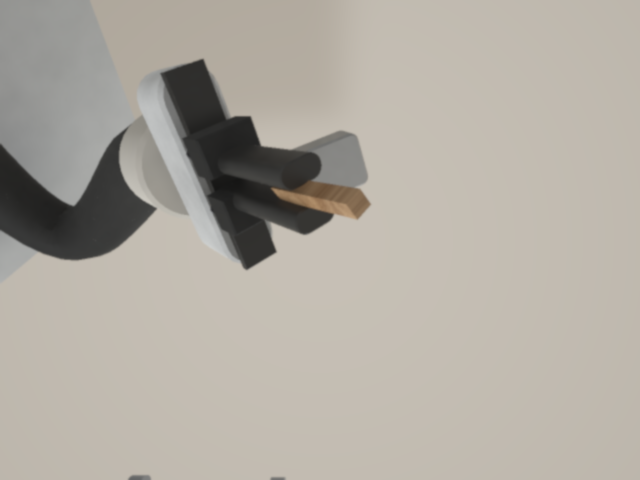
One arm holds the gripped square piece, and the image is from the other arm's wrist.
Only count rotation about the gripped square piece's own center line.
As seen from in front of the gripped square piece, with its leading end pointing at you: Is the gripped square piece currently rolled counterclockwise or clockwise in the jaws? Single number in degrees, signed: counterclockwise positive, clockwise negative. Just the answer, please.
19
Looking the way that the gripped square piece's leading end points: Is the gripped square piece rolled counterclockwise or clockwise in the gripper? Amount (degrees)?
19 degrees clockwise
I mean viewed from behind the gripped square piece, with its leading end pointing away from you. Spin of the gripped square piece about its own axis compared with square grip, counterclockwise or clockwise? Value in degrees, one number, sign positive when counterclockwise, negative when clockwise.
-19
